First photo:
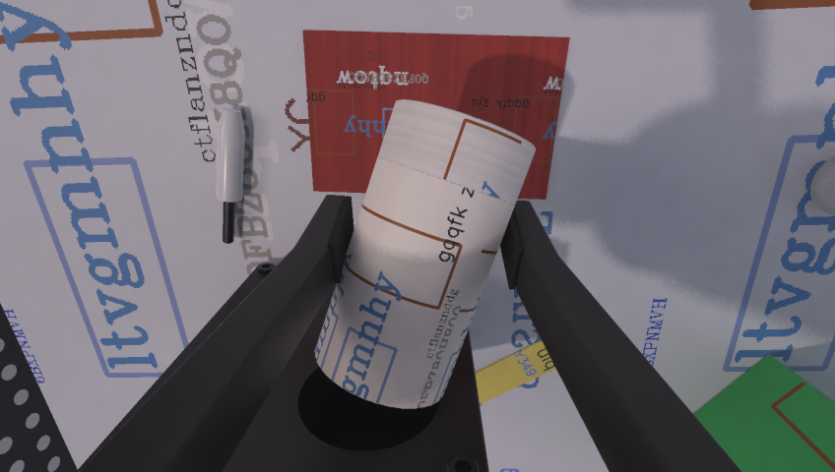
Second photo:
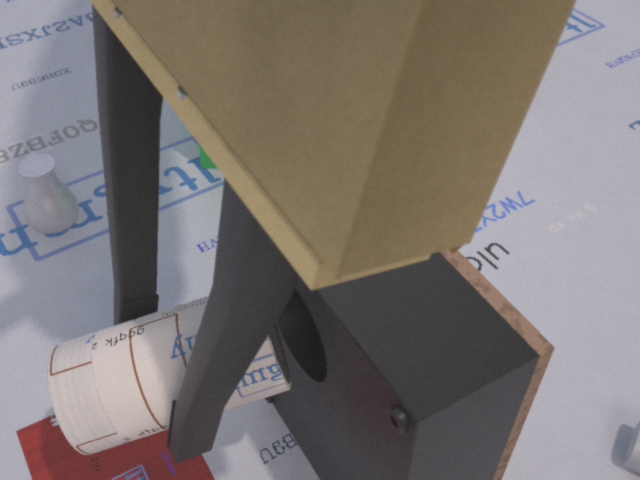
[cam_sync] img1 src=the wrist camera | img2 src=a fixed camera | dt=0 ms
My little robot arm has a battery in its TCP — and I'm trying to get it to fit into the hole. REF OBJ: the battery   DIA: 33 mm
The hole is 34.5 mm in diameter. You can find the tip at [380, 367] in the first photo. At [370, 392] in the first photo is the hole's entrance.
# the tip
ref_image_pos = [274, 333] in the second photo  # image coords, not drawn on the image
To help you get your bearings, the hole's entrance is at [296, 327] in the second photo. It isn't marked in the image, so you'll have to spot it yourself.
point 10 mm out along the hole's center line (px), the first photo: [369, 358]
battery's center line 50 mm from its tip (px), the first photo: [448, 172]
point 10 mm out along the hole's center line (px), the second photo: [265, 341]
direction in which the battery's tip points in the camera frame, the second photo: [0.95, -0.31, 0.00]
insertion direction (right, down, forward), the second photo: [0.86, -0.36, 0.36]
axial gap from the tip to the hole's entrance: 6 mm
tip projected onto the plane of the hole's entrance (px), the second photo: [292, 325]
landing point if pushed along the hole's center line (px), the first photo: [380, 387]
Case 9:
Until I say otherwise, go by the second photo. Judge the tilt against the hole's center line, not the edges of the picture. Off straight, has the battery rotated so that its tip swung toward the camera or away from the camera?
Toward the camera
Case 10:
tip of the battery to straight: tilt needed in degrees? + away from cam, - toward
+21°
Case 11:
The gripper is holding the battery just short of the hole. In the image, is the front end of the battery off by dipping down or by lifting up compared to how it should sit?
down
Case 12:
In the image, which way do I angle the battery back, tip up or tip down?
Tip up
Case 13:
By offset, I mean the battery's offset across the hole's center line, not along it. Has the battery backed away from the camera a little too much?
Yes
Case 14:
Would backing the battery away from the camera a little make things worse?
Yes
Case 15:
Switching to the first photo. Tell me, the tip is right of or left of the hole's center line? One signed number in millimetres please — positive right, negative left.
3
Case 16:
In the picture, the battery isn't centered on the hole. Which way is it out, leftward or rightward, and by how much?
Rightward, 3 mm
